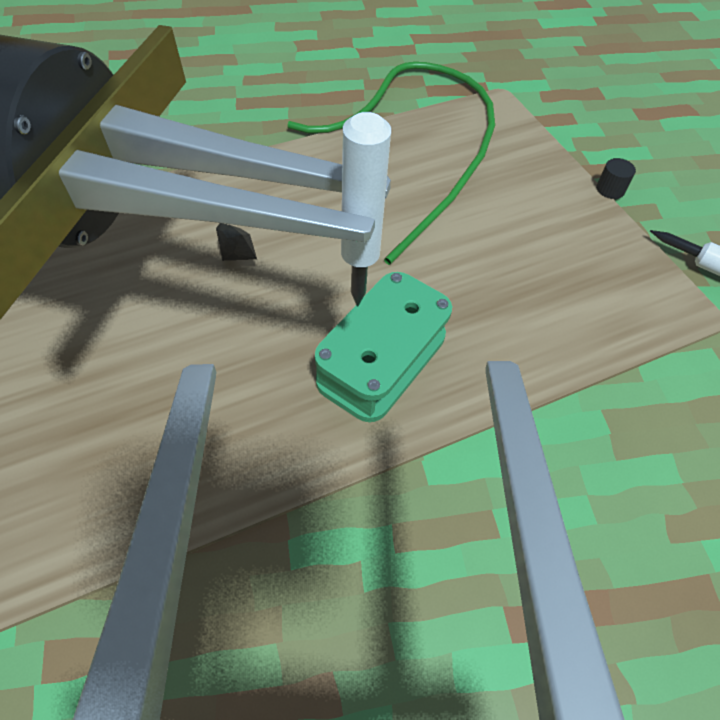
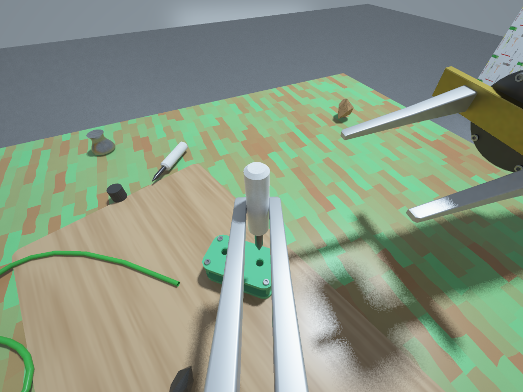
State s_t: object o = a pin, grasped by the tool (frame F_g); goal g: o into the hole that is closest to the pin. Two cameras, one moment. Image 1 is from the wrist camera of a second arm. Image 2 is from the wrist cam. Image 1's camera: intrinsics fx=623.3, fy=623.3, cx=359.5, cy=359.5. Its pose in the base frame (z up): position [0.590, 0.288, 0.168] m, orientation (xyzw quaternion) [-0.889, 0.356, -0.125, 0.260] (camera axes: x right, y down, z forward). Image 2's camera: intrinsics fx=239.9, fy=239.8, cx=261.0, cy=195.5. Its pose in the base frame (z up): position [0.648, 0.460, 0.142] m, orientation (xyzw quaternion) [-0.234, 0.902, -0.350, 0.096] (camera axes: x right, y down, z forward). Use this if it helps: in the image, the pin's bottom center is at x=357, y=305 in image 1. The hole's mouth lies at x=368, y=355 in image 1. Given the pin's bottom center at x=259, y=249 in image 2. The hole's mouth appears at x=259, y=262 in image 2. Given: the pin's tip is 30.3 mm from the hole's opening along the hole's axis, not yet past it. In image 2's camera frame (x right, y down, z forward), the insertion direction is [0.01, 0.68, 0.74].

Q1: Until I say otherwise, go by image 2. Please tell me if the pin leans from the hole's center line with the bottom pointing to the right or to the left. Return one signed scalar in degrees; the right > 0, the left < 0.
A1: 0
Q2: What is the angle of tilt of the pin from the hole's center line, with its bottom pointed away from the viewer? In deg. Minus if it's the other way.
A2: 0
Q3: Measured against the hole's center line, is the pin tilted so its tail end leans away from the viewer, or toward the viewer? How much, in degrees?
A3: 0 deg
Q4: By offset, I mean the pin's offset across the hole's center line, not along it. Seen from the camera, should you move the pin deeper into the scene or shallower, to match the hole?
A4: Deeper
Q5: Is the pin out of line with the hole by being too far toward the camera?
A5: Yes
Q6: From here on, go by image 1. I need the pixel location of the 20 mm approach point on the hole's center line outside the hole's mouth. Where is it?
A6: x=371, y=326
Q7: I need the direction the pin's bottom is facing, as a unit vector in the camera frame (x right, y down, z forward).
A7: [-0.04, 0.55, 0.83]
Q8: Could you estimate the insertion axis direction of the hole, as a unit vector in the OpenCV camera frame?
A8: [-0.04, 0.55, 0.83]
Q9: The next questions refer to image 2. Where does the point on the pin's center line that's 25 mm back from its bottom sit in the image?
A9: x=258, y=229
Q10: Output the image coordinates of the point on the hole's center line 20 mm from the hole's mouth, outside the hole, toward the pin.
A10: x=259, y=250
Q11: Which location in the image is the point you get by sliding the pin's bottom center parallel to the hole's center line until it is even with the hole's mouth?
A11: x=259, y=269
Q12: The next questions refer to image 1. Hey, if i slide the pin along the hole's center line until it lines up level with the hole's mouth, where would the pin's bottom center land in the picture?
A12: x=355, y=352
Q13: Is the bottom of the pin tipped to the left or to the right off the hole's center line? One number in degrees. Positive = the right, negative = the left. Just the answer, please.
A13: 0
